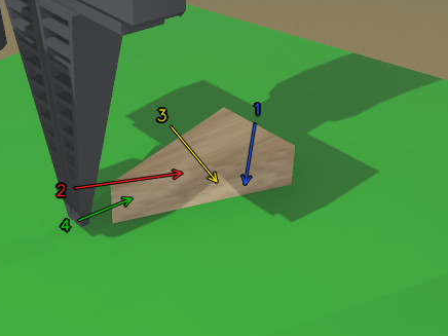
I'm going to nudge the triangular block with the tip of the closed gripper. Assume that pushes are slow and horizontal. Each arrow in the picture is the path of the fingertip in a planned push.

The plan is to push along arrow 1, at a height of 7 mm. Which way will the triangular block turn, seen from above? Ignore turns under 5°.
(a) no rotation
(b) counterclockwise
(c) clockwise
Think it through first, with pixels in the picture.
The push goes from [254, 123] to [245, 184].
In the picture, it goes mostly down.
The center of mass is at [211, 162]. Projected to the push's height, it's at [211, 170].
The push's line passes right of the center of mass.
Pushing down, right of the center of mass, turns it clockwise.
Answer: c
